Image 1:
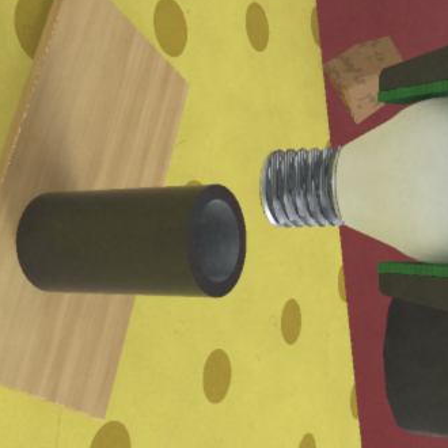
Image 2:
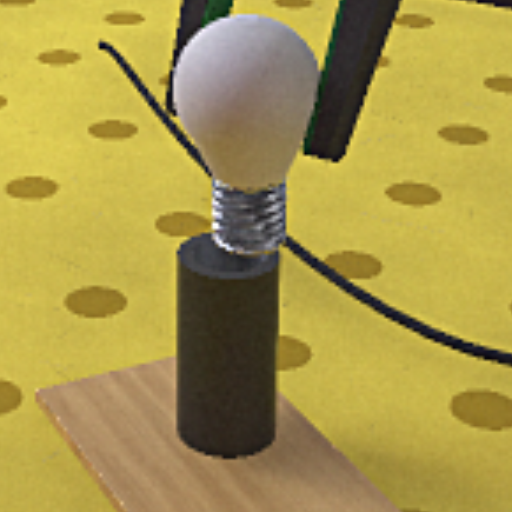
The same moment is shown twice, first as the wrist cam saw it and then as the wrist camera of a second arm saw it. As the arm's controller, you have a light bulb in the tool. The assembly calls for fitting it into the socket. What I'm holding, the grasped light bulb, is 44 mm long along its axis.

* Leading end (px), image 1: [274, 189]
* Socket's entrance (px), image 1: [218, 240]
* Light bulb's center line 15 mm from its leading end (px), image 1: [355, 185]
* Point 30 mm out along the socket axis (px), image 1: [381, 239]
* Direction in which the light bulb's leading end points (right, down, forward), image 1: [-0.90, 0.02, 0.44]
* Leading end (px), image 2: [250, 238]
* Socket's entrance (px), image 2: [228, 254]
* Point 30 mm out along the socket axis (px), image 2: [230, 110]
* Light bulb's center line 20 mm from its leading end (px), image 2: [248, 141]
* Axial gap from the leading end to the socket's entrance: 8 mm
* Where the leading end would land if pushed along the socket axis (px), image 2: [249, 278]
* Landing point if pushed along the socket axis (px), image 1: [233, 190]
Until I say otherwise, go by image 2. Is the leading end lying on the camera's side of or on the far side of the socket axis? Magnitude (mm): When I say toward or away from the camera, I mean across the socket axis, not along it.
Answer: 10 mm to the camera's side
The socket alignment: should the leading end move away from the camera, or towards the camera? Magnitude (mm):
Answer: 10 mm away
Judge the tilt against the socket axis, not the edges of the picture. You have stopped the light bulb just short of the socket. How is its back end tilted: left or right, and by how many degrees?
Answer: Left, 2°
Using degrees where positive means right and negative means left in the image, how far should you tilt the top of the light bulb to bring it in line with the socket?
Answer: 2°
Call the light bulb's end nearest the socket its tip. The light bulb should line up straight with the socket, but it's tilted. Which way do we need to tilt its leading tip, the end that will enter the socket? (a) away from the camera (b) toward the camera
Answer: b
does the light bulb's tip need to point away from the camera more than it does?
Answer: no
